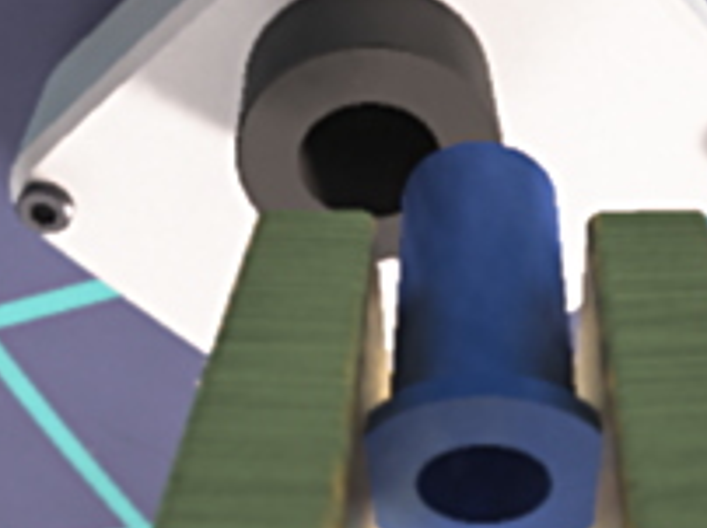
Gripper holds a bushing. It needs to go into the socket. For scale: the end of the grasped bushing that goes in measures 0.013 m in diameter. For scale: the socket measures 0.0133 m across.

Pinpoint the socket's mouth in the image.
(369, 162)
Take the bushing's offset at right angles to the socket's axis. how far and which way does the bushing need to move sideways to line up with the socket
9.3 mm left
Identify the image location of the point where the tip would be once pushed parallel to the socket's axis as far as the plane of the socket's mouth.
(470, 142)
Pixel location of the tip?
(480, 203)
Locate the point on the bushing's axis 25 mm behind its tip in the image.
(483, 431)
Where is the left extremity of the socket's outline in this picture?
(297, 168)
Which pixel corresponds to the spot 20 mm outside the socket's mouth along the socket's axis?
(375, 315)
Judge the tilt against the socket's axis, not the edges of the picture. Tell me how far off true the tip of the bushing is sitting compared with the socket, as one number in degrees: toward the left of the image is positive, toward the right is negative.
-5°
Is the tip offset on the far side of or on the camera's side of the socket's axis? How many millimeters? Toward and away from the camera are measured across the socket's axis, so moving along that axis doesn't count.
Camera's side, 1.2 mm
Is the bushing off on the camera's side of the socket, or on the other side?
the camera's side
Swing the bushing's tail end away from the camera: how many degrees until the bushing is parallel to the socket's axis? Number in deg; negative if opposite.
0
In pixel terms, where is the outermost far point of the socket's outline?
(377, 218)
